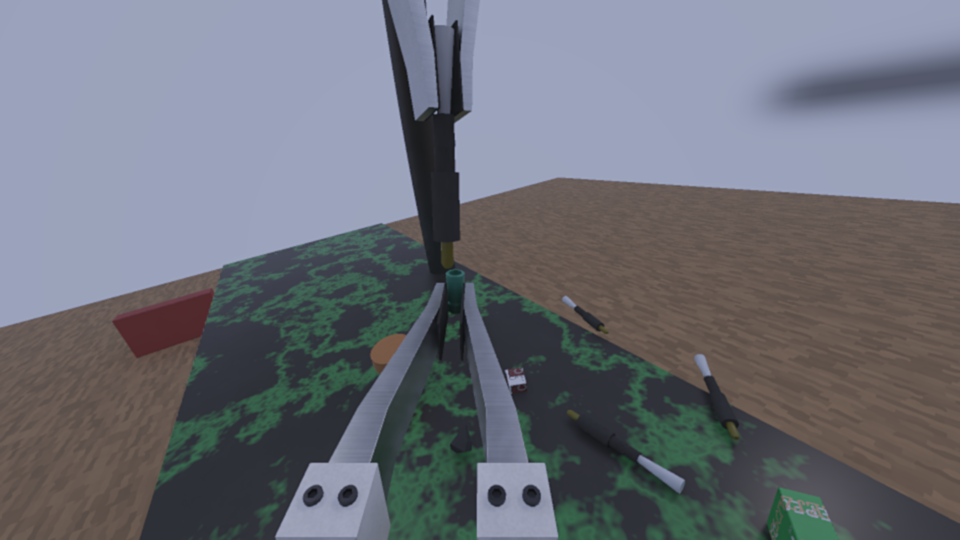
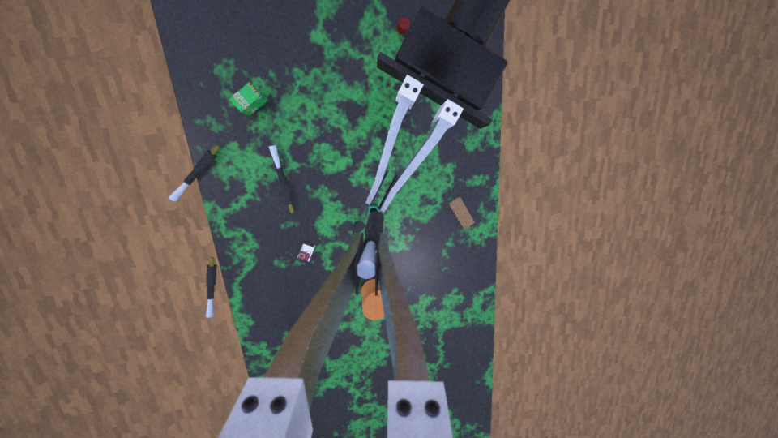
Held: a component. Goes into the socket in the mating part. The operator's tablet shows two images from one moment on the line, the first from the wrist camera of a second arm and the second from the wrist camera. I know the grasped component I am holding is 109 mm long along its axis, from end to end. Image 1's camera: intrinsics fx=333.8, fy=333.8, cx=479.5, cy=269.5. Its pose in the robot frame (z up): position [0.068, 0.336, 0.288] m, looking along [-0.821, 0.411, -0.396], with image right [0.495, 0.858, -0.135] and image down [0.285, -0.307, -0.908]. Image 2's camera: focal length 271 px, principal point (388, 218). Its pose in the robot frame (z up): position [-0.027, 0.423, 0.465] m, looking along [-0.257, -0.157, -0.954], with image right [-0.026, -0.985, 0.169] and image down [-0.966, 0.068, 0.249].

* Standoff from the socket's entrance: 3.2 mm
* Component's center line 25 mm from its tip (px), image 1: (446, 220)
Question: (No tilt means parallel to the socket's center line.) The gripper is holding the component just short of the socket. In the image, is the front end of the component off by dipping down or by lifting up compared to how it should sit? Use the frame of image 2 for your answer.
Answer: up
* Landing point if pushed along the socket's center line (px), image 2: (377, 212)
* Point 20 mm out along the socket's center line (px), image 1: (454, 236)
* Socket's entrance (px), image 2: (373, 211)
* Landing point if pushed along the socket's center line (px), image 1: (448, 272)
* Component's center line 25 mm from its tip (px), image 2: (375, 221)
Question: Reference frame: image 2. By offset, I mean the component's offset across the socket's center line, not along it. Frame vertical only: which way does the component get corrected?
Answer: Toward the top
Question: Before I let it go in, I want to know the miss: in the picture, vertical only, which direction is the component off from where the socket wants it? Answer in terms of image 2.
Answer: Down
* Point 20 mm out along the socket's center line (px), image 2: (373, 215)
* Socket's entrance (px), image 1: (455, 272)
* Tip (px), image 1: (447, 267)
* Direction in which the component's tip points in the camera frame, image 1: [0.00, 0.96, 0.27]
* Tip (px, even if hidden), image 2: (377, 213)
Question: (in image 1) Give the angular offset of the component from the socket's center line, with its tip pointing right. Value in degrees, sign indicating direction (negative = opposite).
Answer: -1
